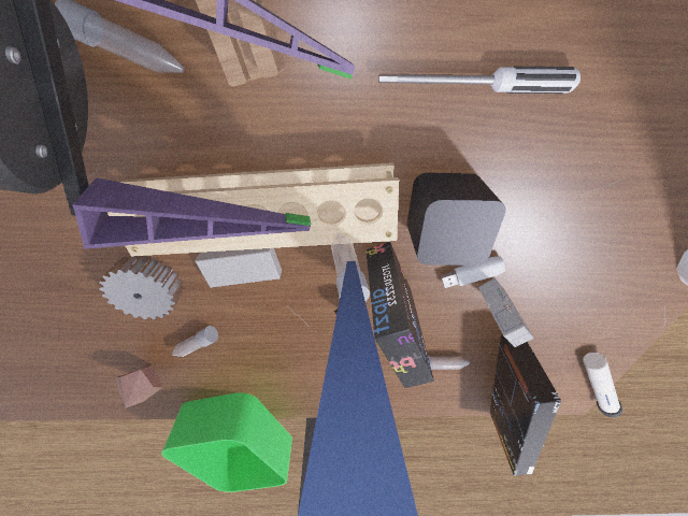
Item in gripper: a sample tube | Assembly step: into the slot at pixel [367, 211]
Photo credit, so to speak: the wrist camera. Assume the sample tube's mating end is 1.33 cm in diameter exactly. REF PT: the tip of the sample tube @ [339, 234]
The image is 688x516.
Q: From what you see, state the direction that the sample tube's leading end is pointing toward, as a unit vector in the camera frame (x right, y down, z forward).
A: [-0.18, -0.64, 0.75]

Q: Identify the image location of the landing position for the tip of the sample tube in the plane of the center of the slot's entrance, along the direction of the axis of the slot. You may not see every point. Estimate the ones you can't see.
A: [339, 232]

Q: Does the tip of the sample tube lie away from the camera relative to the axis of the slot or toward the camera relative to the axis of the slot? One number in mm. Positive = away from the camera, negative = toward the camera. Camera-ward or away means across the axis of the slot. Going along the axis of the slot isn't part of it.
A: +14.4

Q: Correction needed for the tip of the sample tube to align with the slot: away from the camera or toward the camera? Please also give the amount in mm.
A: toward, 14.4 mm

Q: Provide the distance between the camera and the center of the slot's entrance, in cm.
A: 19.5 cm

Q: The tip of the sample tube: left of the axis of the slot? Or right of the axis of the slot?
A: left

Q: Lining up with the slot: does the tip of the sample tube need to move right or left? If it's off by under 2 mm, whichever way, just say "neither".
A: right

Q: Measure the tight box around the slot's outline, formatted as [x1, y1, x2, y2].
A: [354, 199, 381, 223]

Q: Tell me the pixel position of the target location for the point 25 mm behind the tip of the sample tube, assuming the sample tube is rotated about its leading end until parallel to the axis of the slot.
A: [338, 258]

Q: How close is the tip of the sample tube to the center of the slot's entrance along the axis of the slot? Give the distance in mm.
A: 2.4 mm

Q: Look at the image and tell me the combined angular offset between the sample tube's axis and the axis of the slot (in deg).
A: 10°
